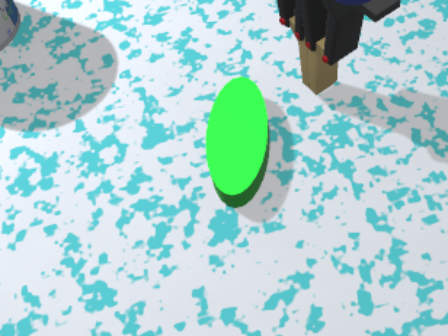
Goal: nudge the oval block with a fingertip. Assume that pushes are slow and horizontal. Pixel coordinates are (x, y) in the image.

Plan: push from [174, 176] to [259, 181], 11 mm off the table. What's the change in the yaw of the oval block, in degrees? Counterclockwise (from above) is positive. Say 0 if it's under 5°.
43
